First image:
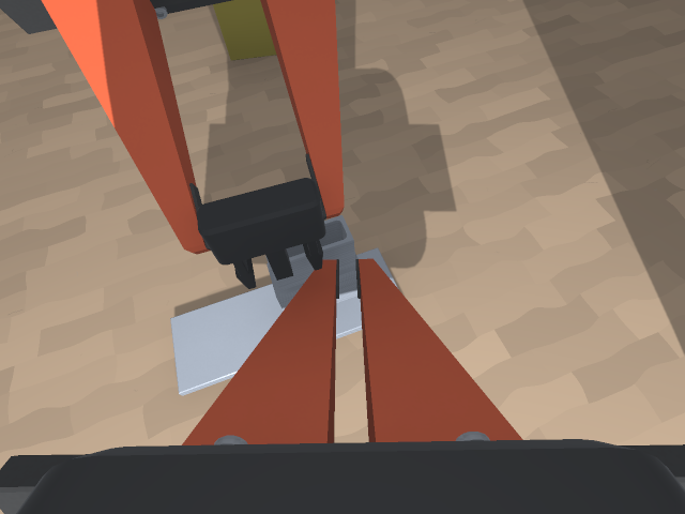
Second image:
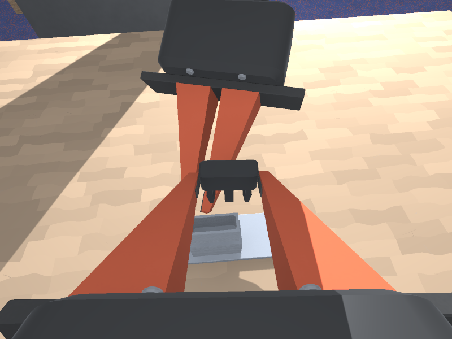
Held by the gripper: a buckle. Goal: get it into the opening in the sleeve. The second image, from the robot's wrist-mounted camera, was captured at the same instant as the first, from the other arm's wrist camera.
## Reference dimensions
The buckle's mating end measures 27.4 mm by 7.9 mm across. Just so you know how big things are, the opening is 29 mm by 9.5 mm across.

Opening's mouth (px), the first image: (307, 240)
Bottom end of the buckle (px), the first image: (283, 268)
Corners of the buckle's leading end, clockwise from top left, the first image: (244, 269), (316, 249), (322, 268), (248, 289)
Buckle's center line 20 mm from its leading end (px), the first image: (269, 232)
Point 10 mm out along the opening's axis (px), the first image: (303, 223)
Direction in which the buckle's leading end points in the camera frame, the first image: [0.07, 0.54, 0.84]
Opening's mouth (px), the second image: (213, 223)
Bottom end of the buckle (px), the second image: (229, 196)
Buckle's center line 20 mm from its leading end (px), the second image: (228, 180)
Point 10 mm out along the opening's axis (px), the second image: (212, 217)
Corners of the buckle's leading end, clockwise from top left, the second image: (209, 191), (248, 190), (248, 202), (209, 202)
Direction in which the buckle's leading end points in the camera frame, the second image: [0.02, 0.56, 0.83]
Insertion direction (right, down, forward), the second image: [0.02, 0.56, 0.83]
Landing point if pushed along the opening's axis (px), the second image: (229, 202)
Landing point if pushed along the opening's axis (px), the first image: (288, 280)
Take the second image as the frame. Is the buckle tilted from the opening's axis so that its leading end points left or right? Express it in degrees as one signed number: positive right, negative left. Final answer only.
0
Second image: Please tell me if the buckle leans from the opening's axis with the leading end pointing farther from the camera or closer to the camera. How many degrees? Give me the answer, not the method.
0°
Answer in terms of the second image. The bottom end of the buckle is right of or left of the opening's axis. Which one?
Right
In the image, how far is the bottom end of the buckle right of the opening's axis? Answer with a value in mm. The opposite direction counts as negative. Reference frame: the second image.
11.4
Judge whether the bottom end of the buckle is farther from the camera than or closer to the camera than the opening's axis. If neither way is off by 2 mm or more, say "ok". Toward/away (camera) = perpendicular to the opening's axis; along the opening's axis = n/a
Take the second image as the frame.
Farther
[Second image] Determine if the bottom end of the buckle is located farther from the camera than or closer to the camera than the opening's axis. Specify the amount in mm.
13.6 mm farther
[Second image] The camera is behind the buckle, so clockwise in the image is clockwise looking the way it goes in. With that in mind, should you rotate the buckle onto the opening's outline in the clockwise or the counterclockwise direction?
Rotate it in the counterclockwise direction.
